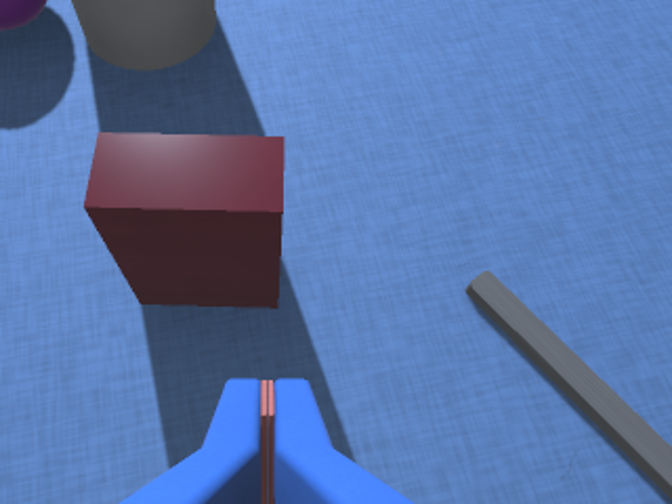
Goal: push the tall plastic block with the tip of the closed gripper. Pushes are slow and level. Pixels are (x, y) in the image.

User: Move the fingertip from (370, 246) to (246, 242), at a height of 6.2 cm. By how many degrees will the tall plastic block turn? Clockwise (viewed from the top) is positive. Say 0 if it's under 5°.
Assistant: 13
